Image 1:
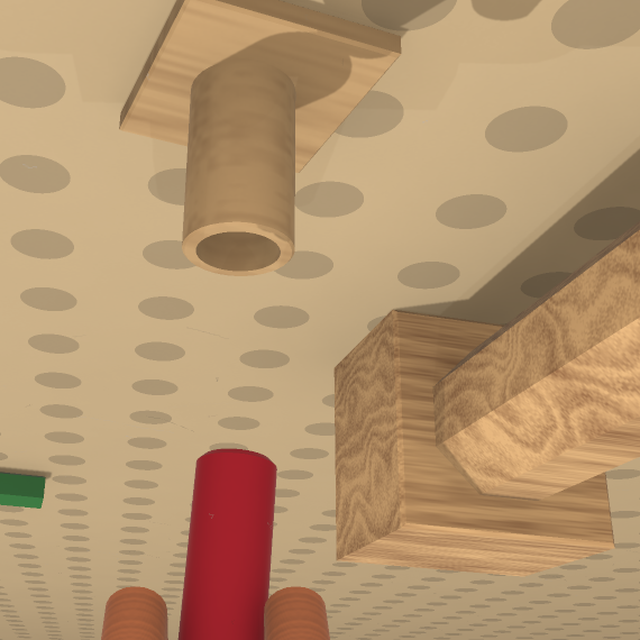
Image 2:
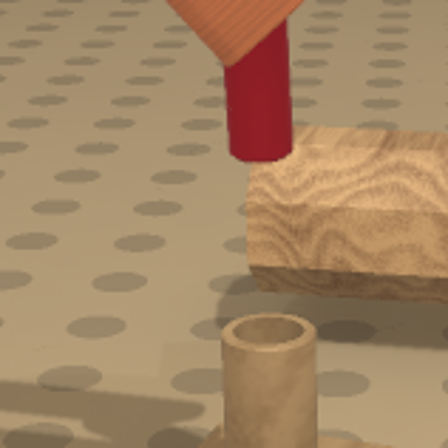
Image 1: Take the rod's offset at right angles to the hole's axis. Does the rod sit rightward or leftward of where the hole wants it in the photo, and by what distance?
Rightward, 1 mm
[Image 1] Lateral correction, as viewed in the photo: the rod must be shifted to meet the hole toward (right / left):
Left
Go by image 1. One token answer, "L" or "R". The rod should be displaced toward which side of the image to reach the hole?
L
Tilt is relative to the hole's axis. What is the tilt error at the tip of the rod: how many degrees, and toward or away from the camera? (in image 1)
2° away from the camera
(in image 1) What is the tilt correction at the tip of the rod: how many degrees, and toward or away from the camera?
2° toward the camera
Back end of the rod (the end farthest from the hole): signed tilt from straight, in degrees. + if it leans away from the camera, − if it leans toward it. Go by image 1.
-2°
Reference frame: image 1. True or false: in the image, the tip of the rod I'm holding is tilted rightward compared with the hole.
True
